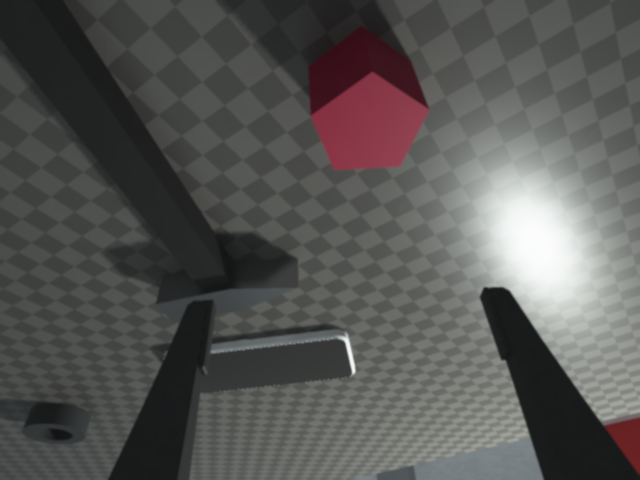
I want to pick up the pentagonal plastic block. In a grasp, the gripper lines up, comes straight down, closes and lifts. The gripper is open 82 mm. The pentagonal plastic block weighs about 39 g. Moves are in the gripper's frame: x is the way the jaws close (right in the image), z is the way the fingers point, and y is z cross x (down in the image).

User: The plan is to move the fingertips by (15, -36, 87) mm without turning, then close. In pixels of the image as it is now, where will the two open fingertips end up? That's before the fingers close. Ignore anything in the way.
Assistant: (262, 56) and (478, 47)

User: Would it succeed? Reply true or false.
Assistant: false
